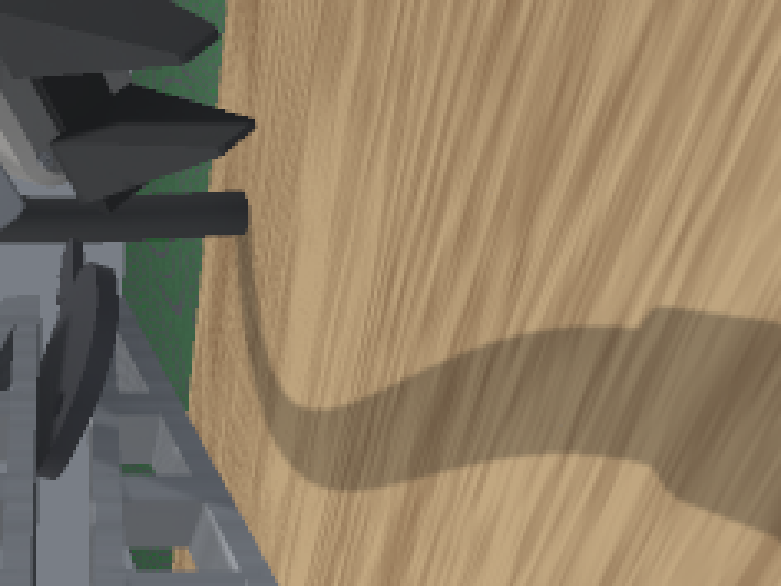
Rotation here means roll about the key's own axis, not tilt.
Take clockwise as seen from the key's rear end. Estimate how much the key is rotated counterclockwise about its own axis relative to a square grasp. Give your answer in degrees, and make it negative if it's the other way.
-20
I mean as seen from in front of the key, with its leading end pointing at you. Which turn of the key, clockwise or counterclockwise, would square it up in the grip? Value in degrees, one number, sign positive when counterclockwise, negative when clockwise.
-20
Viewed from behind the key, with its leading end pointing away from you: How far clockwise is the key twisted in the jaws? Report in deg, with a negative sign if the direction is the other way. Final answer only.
20
